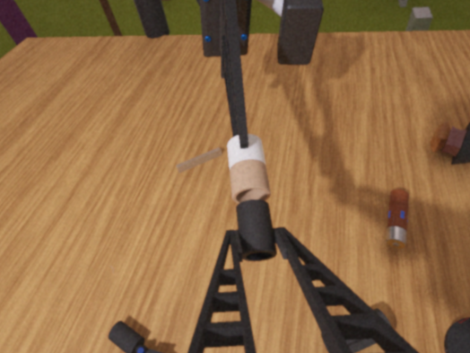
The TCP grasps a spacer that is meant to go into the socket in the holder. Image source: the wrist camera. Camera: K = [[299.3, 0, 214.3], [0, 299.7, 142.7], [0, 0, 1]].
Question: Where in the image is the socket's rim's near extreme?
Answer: (250, 189)
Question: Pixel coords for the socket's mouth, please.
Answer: (251, 196)
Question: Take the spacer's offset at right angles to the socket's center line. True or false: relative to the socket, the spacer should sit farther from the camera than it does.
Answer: True
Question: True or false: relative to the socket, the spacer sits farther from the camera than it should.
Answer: False
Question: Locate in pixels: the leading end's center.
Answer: (252, 206)
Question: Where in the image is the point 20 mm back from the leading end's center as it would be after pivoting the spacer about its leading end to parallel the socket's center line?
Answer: (258, 253)
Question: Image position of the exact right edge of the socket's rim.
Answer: (267, 194)
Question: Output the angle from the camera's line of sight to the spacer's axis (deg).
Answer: 65 degrees
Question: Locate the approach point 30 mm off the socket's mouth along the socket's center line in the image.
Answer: (260, 262)
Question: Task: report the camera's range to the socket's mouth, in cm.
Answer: 14.5 cm
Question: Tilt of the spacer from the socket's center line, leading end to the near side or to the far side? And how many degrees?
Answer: 0 degrees
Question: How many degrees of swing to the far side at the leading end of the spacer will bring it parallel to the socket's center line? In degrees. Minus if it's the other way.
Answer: 0
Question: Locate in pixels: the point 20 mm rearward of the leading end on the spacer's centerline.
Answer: (258, 253)
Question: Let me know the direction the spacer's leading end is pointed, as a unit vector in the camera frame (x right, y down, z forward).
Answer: [-0.05, -0.79, 0.61]
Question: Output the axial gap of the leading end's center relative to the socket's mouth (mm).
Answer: 9 mm
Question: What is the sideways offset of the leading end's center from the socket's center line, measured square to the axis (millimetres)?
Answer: 9 mm
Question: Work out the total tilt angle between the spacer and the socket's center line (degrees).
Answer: 0 degrees
